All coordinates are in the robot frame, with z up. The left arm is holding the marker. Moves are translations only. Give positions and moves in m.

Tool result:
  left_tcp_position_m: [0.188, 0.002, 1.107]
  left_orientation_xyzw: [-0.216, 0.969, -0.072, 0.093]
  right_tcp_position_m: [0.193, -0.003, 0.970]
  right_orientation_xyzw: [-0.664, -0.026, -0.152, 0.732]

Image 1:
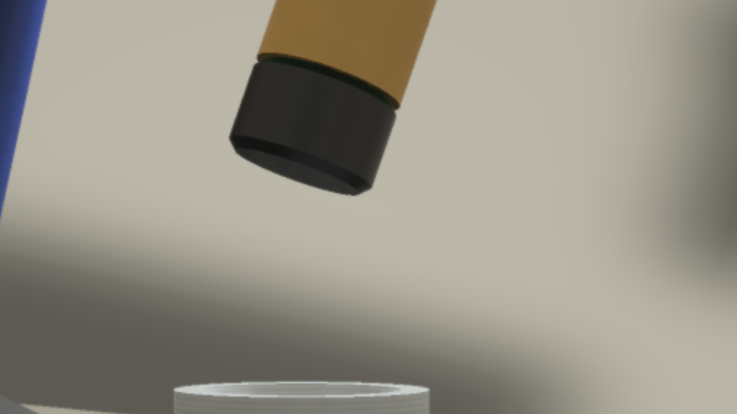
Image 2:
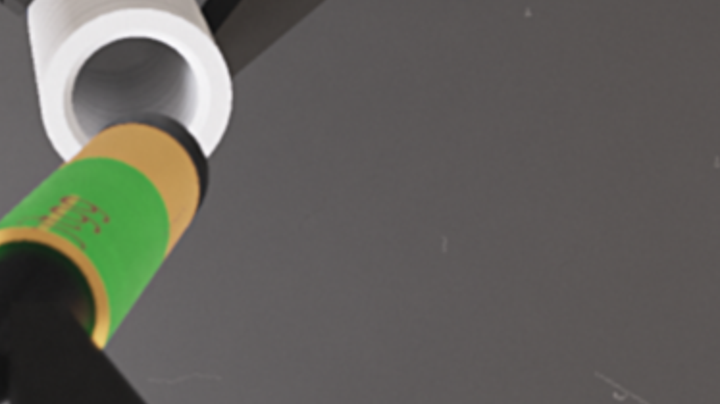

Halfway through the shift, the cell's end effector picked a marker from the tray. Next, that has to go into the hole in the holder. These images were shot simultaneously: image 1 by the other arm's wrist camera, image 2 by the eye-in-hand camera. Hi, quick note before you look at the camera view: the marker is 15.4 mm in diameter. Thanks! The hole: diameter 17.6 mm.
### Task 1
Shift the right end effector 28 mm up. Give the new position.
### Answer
[0.193, -0.003, 0.998]
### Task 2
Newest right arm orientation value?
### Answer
[-0.664, -0.026, -0.152, 0.732]
